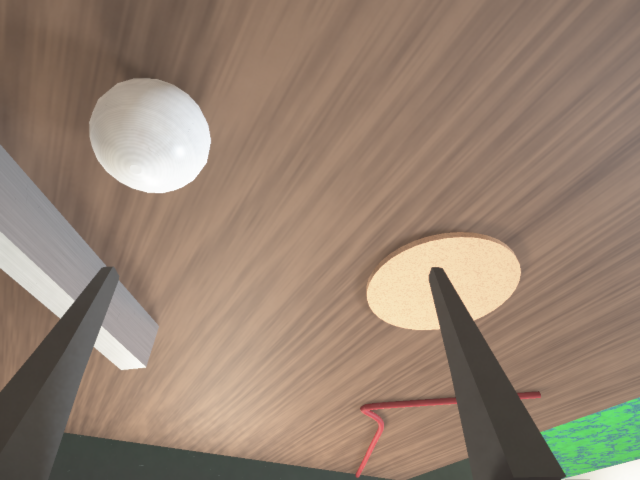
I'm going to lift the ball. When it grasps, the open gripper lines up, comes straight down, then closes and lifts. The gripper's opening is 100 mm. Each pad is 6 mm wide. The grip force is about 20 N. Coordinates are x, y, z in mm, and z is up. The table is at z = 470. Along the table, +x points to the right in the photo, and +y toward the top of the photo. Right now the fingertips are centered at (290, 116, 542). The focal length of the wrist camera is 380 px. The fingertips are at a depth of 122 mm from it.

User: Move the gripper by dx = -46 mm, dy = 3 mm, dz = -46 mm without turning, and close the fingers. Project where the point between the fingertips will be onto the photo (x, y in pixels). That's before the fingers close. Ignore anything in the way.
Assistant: (164, 179)

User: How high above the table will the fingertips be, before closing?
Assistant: 26 mm

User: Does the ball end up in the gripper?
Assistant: No.

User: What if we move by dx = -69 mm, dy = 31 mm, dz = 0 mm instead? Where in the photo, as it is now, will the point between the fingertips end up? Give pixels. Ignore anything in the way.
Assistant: (0, 199)

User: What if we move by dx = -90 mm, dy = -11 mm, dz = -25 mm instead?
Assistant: (47, 243)

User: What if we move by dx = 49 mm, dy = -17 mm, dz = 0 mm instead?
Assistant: (417, 300)
